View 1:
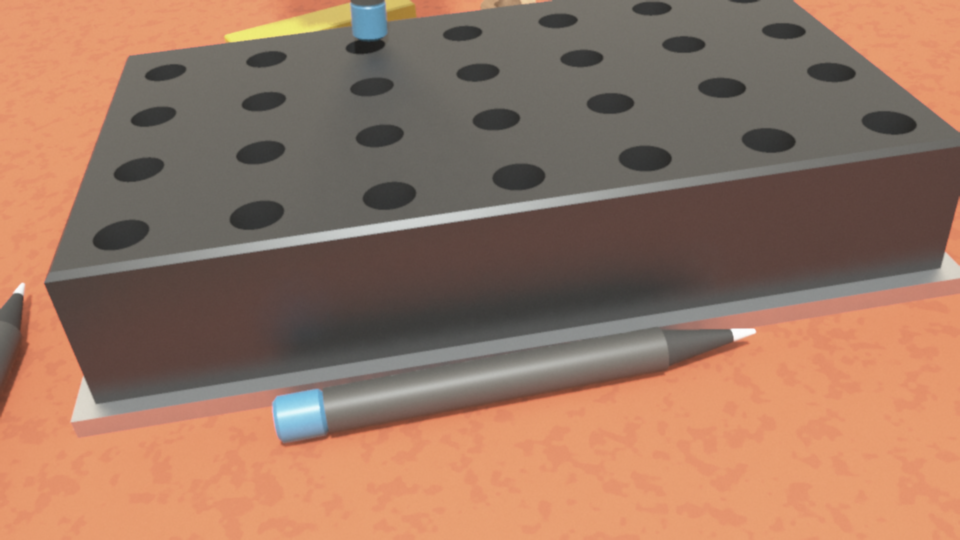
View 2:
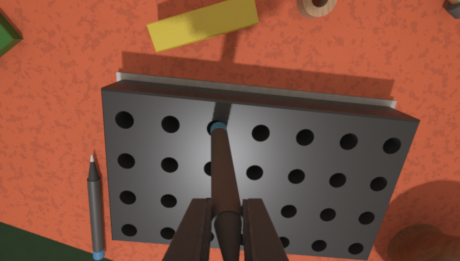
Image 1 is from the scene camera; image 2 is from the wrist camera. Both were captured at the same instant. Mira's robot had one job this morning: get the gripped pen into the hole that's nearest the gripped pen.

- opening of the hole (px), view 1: (365, 46)
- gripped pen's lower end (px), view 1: (370, 36)
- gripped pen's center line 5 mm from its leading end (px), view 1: (369, 19)
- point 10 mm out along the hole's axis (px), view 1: (360, 13)
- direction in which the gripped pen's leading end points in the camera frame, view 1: [0.00, 0.82, 0.57]
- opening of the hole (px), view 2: (215, 128)
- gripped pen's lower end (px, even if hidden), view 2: (218, 129)
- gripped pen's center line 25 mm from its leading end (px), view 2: (220, 144)
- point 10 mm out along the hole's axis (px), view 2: (215, 134)
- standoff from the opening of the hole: 2.6 mm
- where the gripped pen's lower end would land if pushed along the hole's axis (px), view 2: (218, 128)
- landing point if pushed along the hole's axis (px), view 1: (371, 44)
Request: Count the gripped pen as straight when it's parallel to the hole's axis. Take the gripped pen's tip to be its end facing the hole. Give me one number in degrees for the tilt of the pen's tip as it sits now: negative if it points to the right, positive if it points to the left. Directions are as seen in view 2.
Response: +4°
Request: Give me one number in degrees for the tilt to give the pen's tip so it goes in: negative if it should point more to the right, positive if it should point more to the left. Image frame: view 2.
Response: -4°
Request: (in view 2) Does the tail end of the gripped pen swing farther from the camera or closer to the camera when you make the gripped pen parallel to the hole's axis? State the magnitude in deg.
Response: 1 degree farther
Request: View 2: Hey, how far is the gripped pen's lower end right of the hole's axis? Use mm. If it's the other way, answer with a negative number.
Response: 1.8
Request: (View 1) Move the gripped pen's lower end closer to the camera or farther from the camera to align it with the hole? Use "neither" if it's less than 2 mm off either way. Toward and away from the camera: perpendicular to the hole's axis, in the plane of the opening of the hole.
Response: neither
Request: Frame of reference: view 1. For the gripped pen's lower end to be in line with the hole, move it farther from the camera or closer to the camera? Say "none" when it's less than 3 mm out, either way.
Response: none
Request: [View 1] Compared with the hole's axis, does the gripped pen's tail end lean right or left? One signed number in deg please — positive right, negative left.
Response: 4
